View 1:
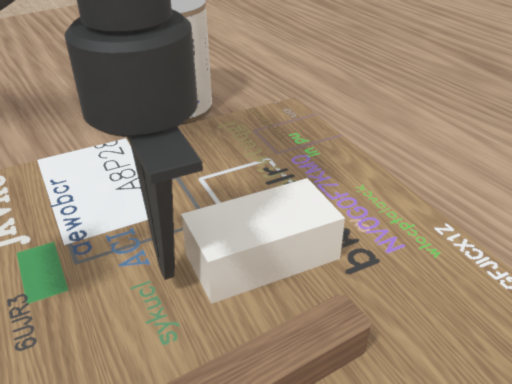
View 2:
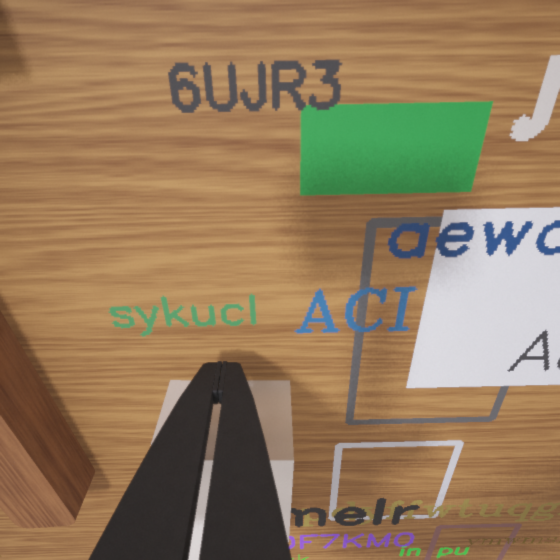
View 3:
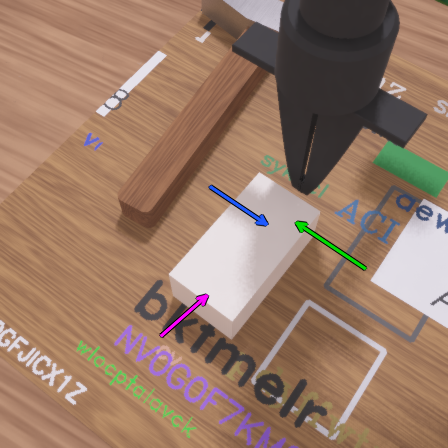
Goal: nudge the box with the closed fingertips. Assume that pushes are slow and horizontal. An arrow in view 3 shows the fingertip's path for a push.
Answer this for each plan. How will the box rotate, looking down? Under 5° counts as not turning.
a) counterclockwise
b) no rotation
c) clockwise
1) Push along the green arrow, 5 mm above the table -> a
